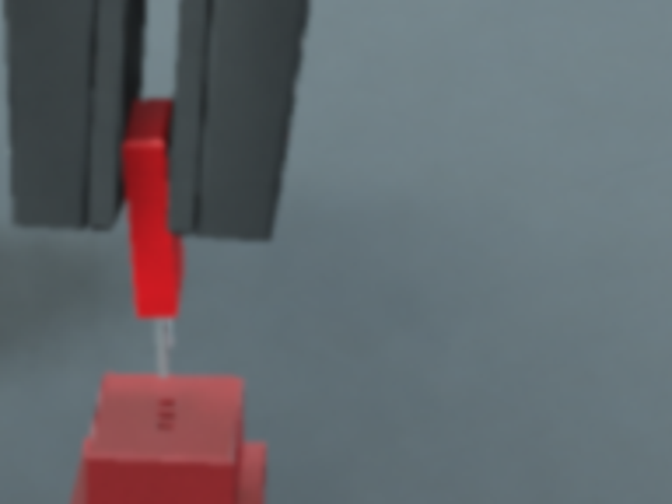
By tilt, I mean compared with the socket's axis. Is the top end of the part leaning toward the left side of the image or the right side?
Left side
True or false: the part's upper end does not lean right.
true
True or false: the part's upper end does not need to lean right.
false
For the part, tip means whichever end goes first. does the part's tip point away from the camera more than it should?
yes
